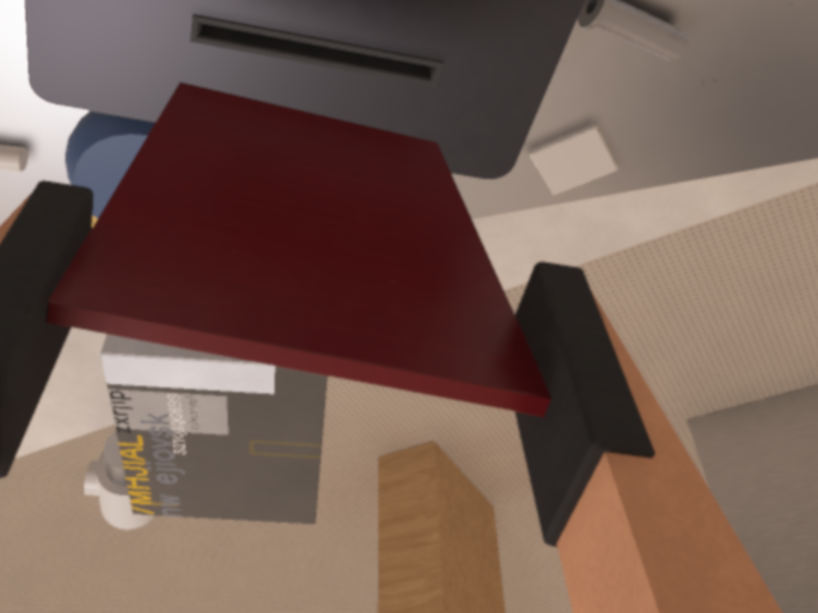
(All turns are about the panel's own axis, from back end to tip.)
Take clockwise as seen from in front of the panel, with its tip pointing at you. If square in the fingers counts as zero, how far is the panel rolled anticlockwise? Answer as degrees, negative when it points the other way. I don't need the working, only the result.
3

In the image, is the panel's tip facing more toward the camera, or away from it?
Away

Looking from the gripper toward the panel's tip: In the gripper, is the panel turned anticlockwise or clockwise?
Clockwise

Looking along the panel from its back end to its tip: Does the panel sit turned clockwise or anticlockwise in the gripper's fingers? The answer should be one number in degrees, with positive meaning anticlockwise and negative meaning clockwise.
-3
